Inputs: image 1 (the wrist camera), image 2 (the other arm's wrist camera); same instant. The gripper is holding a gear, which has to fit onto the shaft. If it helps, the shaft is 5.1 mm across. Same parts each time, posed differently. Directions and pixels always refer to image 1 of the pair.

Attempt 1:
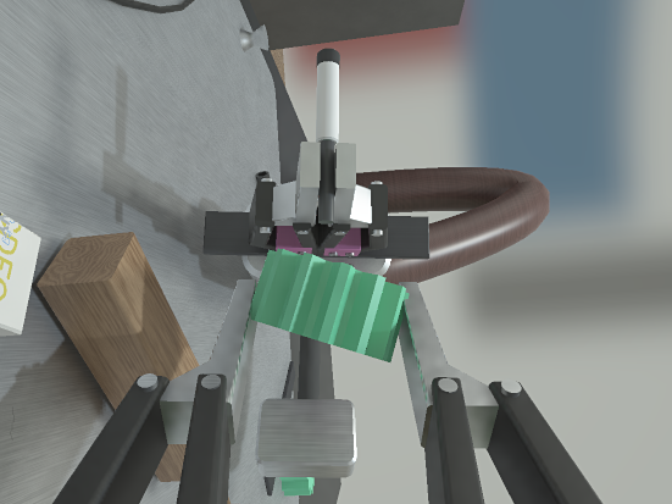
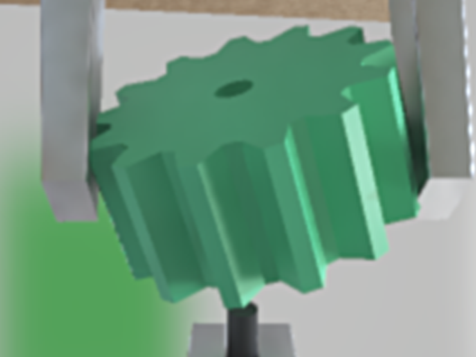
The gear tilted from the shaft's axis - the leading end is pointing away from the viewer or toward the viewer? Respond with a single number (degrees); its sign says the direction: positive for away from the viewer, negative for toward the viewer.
-1
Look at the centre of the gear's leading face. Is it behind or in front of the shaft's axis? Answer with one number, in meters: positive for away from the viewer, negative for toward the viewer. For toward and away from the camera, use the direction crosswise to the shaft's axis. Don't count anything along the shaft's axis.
+0.0002
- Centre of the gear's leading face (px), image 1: (338, 273)
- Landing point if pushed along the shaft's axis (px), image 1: (338, 222)

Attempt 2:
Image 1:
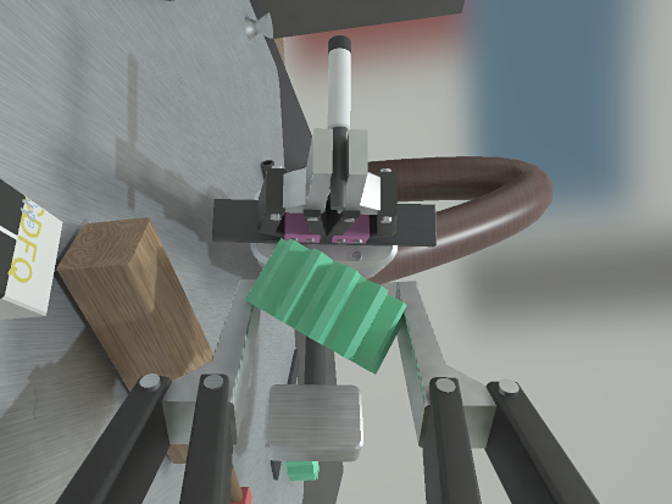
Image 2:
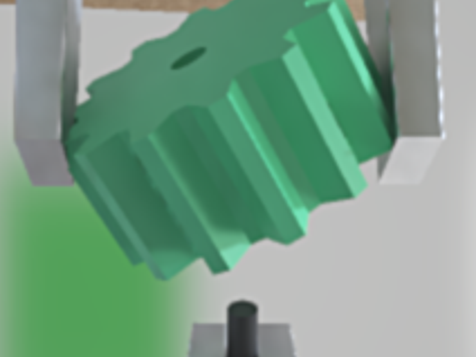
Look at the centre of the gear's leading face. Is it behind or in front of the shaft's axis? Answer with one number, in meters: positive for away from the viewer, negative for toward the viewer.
-0.0013
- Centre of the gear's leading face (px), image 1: (343, 275)
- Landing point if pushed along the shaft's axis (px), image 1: (344, 207)

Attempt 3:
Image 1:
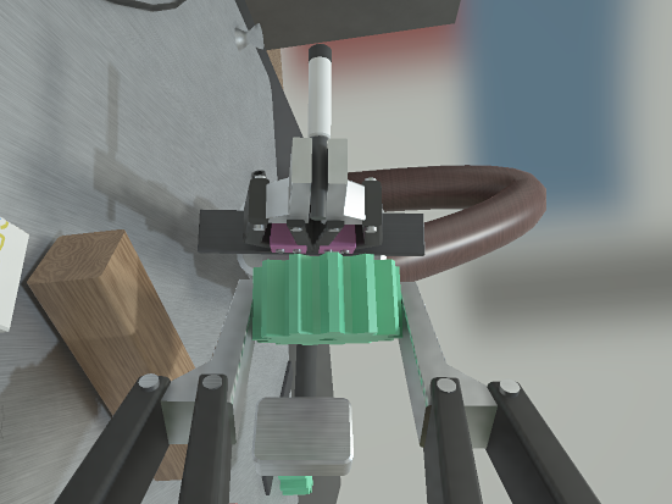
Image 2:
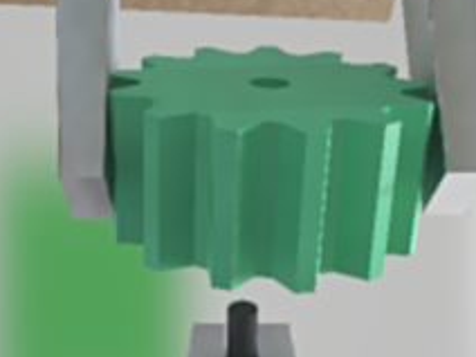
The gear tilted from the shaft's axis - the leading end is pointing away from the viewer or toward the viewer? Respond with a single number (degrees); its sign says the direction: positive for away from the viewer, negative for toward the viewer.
+4
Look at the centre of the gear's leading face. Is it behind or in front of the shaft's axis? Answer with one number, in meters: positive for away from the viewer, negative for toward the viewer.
+0.0017
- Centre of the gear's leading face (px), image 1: (326, 270)
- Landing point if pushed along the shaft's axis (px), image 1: (326, 219)
